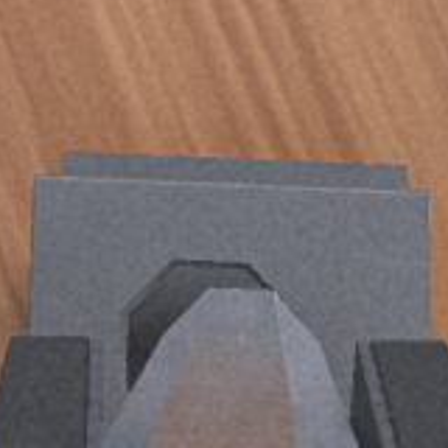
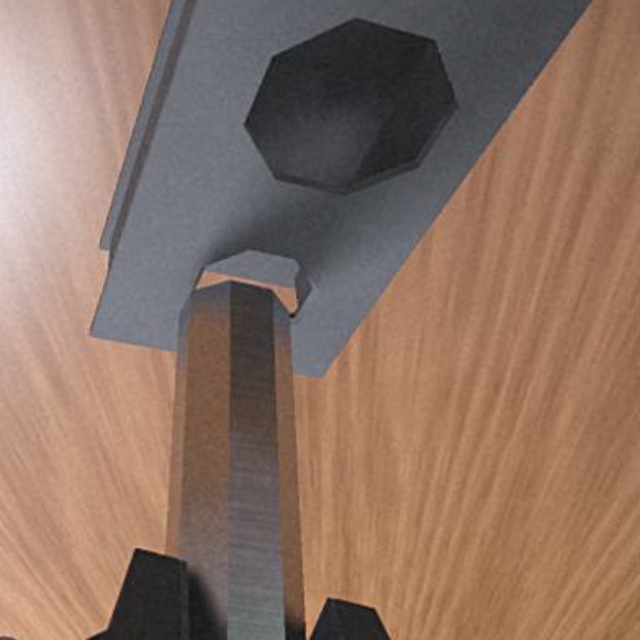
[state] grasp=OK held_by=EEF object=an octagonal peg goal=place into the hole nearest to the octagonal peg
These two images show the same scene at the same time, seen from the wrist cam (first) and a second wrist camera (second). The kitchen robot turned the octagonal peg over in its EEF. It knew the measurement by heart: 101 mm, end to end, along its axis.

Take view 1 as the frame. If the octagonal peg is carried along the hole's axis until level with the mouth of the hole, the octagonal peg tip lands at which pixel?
(241, 361)
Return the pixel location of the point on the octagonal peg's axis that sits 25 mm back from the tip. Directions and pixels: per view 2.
(233, 433)
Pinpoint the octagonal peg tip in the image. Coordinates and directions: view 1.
(240, 370)
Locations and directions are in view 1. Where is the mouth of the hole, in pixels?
(209, 357)
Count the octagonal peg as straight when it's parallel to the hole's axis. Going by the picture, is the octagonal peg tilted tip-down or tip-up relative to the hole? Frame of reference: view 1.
tip-down
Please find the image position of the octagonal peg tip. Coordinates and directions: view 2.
(233, 307)
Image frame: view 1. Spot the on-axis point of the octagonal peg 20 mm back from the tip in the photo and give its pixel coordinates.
(238, 397)
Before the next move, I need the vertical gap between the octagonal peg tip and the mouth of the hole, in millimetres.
4.0 mm
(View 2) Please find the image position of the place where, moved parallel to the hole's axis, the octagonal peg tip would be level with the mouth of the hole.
(232, 291)
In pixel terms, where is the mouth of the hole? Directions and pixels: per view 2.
(252, 296)
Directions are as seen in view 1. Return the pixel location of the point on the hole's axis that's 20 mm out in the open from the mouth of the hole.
(201, 406)
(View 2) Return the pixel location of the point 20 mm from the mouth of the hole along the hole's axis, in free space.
(260, 383)
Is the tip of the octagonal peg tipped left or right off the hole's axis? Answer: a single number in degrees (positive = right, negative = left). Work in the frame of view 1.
-1
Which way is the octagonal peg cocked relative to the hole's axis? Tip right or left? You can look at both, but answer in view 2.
right
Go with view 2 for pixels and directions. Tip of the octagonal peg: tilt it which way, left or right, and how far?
3° to the left
